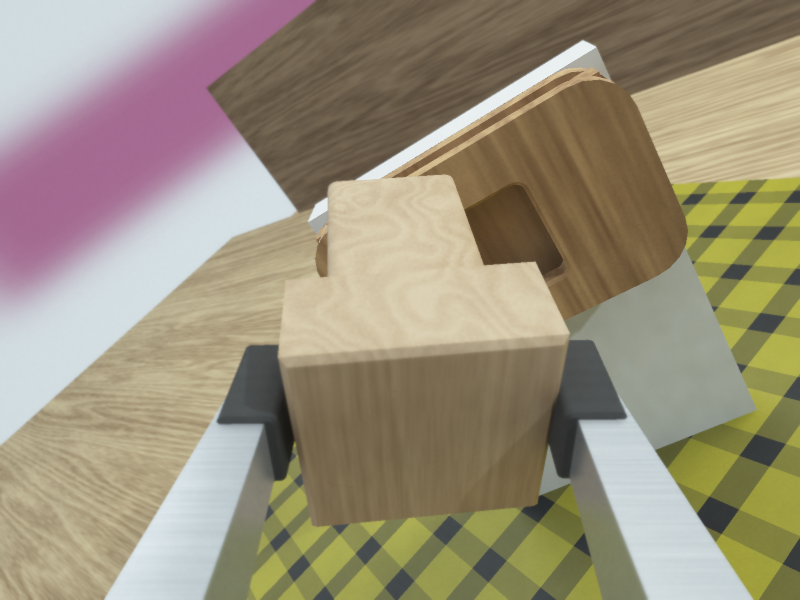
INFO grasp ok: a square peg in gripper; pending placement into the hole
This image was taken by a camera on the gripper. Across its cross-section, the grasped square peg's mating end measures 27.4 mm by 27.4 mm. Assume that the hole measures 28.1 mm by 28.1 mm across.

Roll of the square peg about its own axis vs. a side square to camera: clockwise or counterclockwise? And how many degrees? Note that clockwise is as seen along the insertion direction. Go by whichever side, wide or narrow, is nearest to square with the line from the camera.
Clockwise, 5.9°
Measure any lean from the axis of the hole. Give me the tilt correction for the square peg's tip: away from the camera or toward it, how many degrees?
Away from the camera, 9.3°
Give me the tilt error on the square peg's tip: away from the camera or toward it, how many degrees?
Toward the camera, 9.3°
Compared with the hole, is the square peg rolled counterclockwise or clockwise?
Clockwise
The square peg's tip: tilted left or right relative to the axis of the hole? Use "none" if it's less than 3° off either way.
Left
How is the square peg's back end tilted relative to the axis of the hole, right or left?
Right
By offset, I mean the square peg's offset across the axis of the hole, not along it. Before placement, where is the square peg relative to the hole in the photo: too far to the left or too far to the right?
It's too far to the left.
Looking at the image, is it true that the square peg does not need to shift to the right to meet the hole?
No
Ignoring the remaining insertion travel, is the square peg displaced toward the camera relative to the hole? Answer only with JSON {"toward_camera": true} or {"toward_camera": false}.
{"toward_camera": true}
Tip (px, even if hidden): [392, 231]
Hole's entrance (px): [495, 255]
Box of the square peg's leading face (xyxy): [329, 175, 451, 282]
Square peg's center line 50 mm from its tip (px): [417, 390]
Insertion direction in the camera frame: [0.04, -0.49, 0.87]
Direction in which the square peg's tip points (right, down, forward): [-0.09, -0.61, 0.79]
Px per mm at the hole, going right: 4.0
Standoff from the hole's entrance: 13 mm
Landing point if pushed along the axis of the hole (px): [395, 211]
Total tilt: 11.2°
